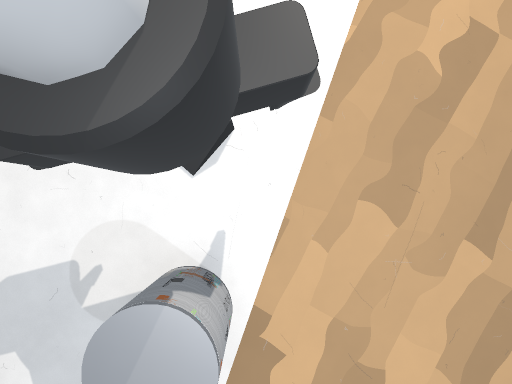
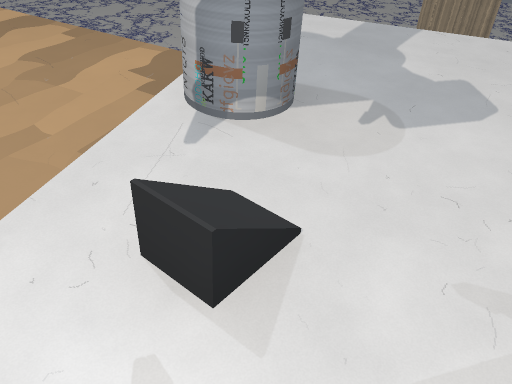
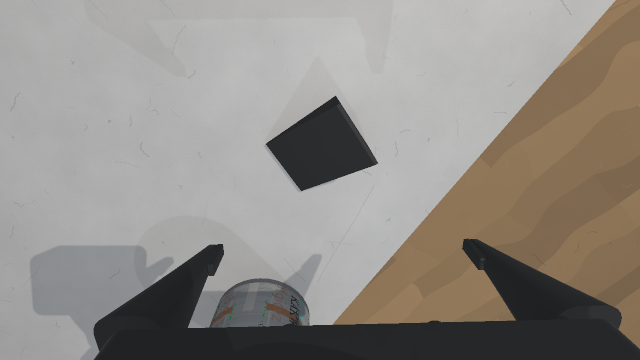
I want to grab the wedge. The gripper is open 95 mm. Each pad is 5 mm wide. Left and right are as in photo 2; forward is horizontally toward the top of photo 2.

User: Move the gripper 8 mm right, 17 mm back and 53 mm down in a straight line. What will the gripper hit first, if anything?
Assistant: Nothing
